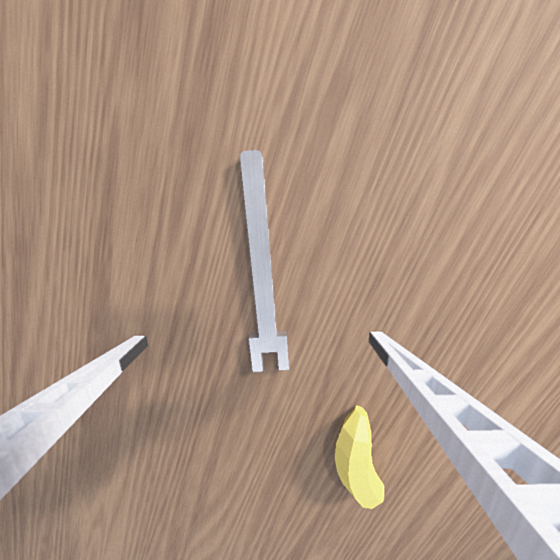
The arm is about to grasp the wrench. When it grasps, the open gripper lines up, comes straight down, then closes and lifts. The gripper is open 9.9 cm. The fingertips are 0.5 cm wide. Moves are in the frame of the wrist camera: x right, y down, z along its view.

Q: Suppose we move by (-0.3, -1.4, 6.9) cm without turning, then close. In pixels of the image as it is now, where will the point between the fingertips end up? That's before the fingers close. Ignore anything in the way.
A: (263, 296)

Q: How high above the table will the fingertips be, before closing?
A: 0.5 cm

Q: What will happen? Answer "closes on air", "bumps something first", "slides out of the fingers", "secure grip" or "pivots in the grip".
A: secure grip

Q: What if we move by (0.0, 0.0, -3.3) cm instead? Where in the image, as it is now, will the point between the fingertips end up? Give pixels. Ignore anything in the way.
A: (247, 366)

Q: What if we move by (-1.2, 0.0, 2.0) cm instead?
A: (239, 328)

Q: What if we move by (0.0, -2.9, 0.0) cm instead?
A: (258, 274)

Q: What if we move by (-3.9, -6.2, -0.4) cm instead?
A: (165, 197)
